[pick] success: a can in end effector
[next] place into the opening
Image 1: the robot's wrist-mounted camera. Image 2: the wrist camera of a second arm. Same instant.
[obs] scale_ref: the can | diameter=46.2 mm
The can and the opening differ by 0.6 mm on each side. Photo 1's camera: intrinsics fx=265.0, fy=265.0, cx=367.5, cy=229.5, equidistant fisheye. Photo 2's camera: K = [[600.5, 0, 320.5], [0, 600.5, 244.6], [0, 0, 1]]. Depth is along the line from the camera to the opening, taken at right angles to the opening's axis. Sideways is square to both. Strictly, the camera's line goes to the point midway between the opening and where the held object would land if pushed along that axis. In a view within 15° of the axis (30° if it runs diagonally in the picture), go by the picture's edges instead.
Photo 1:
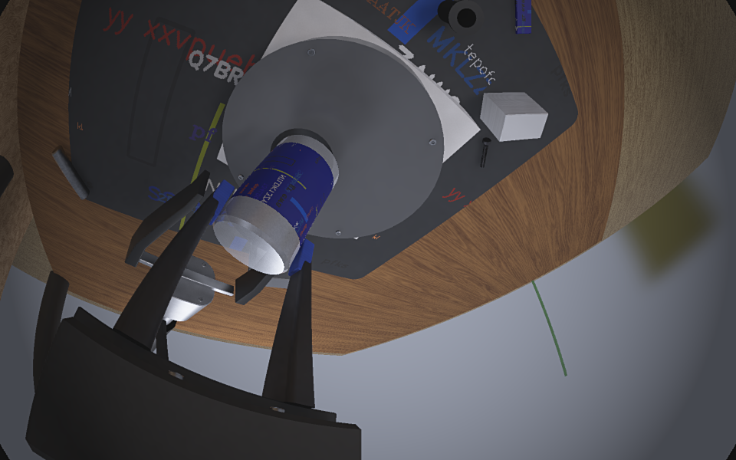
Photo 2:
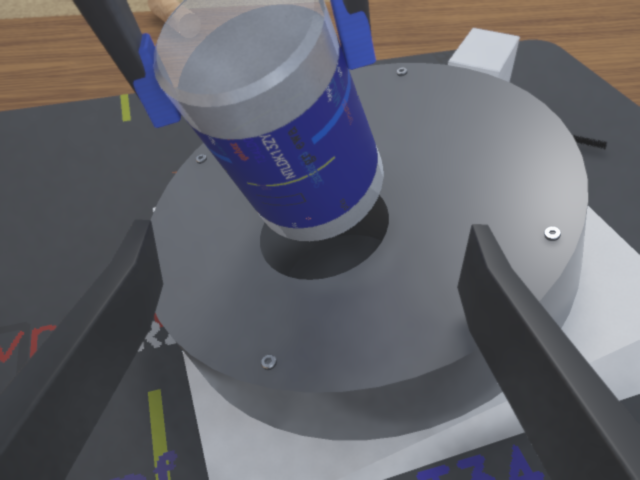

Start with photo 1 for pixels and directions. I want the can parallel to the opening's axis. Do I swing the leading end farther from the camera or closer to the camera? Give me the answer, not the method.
farther
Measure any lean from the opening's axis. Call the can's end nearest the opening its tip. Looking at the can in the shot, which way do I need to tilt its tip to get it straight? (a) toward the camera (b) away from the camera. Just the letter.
b
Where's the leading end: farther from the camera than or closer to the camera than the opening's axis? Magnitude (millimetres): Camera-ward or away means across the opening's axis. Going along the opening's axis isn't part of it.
6.8 mm closer
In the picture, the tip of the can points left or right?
right
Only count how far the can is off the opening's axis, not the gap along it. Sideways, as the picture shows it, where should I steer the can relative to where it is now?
Further left
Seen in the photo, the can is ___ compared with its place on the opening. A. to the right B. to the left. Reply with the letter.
A
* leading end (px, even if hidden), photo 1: [307, 163]
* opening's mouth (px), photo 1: [301, 158]
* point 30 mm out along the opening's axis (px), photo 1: [288, 182]
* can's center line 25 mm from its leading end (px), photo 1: [289, 187]
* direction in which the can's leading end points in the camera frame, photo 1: [0.28, -0.74, 0.62]
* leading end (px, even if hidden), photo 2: [319, 184]
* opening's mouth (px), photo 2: [323, 226]
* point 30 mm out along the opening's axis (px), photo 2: [299, 163]
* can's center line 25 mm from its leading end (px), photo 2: [296, 142]
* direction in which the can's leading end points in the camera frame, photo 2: [0.29, 0.45, 0.85]
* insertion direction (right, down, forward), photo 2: [0.25, 0.65, 0.72]
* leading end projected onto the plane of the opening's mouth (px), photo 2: [328, 208]
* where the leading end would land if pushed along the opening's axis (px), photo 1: [311, 154]
